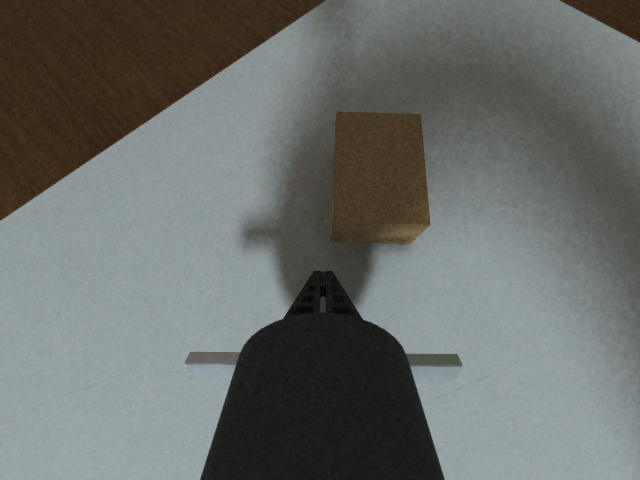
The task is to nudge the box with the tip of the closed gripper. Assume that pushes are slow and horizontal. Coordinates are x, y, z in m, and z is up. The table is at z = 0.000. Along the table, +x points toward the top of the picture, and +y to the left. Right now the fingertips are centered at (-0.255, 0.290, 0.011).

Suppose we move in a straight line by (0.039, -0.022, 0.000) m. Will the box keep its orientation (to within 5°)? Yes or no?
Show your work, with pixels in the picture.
The push goes from (323, 276) to (356, 218).
In the picture, it goes mostly up.
The center of mass is at (374, 180). Projected to the push's height, it's at (372, 185).
The push's line passes through the center of mass.
Pushing up, through the center of mass, slides it with almost no turn.
Answer: Yes

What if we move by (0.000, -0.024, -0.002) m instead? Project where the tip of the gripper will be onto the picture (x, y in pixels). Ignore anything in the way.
(360, 276)

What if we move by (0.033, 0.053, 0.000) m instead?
(243, 226)
